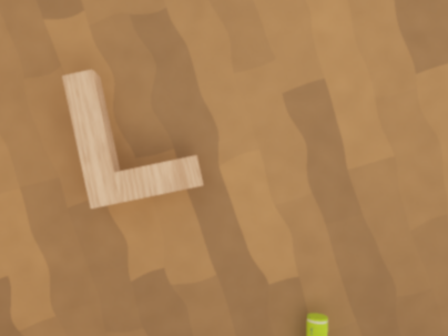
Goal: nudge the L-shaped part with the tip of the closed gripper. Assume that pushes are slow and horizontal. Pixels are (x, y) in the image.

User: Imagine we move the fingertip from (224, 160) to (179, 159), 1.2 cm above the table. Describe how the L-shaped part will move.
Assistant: It slides along with almost no turn.
